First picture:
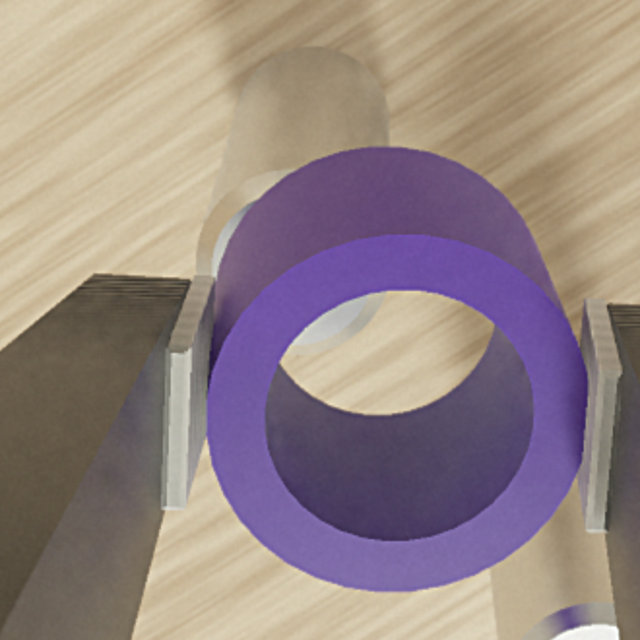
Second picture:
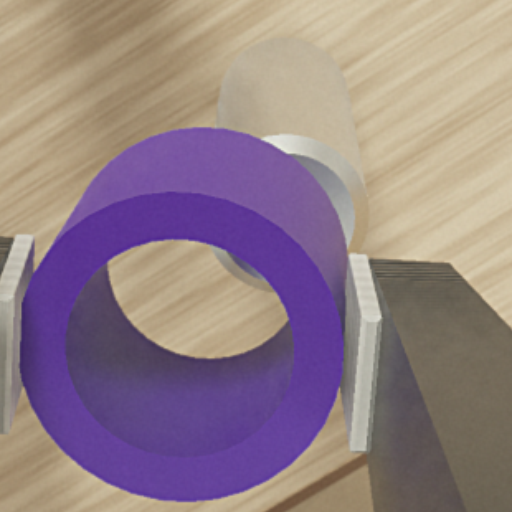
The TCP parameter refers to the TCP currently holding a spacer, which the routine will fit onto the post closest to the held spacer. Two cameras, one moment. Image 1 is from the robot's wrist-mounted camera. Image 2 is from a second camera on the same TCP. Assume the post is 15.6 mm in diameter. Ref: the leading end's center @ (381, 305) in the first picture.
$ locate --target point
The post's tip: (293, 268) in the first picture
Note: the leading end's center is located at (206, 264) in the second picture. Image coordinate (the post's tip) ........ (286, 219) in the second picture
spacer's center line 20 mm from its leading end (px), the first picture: (399, 412)
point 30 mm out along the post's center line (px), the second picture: (287, 336)
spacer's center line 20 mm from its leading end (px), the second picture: (180, 345)
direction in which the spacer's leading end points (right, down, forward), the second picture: [0.06, -0.22, 0.97]
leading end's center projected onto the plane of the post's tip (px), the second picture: (211, 226)
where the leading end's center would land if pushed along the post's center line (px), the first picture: (381, 259)

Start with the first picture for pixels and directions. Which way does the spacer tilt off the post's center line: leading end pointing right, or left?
left

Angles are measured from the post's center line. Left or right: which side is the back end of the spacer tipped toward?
Right

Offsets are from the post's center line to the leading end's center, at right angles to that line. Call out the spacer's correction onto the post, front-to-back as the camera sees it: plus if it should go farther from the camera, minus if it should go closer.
+1.2 mm

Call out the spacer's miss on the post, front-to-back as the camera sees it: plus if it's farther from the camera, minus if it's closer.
-1.2 mm

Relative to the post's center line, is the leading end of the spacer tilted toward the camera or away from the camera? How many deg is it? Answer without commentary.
0°

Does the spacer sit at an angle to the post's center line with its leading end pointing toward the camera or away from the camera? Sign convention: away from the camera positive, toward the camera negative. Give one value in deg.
0

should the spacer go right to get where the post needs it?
no

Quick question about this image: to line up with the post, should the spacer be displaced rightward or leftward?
It should be displaced leftward.

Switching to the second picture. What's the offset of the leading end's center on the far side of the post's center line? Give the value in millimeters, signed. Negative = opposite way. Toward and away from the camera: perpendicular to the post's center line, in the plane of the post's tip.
1.0
